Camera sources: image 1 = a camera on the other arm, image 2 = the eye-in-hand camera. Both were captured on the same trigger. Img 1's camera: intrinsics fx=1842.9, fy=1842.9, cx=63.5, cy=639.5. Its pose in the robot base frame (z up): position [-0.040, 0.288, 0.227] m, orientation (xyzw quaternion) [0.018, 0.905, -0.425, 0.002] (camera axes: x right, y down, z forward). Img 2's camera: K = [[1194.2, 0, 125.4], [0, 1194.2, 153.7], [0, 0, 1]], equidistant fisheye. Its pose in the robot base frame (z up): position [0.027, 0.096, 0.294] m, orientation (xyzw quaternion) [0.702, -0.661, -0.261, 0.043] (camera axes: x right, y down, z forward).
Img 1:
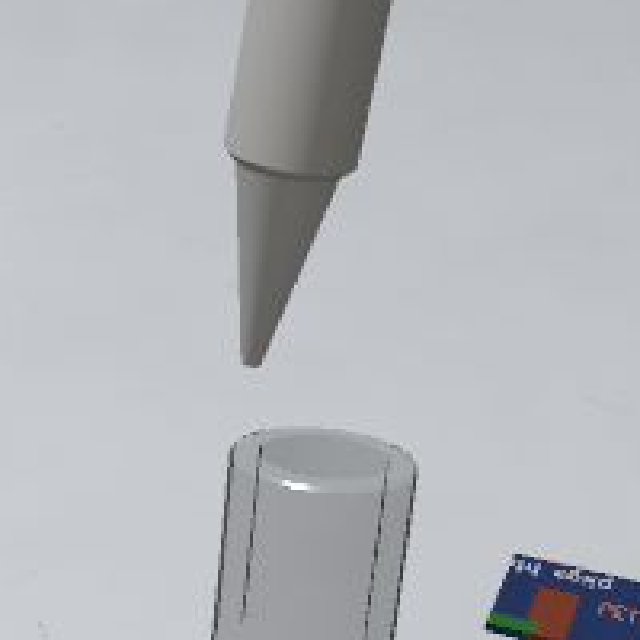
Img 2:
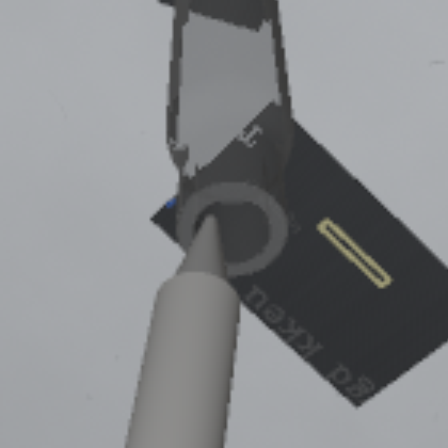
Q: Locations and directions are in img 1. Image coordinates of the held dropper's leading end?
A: (251, 363)

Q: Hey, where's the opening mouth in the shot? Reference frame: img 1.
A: (323, 456)

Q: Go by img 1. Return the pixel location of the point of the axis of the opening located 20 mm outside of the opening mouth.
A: (347, 258)

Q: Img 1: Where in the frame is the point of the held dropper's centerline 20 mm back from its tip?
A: (290, 157)

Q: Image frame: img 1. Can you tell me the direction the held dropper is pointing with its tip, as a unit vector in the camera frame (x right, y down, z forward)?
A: [-0.13, 0.86, 0.50]

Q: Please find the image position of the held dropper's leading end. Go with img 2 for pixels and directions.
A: (211, 220)

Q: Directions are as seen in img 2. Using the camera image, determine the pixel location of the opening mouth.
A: (232, 231)

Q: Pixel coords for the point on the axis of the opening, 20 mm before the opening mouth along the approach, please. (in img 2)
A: (233, 302)

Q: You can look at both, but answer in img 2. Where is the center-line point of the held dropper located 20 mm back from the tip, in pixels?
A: (198, 303)

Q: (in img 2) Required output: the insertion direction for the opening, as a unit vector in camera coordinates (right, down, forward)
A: [0.06, -0.49, 0.87]

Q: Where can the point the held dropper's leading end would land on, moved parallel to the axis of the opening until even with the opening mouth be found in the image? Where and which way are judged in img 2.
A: (211, 186)

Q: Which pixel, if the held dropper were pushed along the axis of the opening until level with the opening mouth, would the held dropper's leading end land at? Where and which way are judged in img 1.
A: (241, 465)

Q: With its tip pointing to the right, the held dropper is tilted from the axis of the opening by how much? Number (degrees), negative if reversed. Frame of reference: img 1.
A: -5

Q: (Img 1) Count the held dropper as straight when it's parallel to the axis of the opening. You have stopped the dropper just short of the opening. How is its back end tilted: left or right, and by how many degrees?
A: Right, 5°

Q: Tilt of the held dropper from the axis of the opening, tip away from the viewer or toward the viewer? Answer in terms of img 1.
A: Away

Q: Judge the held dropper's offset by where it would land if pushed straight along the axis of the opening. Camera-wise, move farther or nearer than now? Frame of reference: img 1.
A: Farther

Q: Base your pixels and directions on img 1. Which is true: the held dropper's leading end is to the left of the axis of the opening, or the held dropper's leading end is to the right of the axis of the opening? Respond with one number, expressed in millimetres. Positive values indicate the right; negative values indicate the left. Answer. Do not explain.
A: -8.0
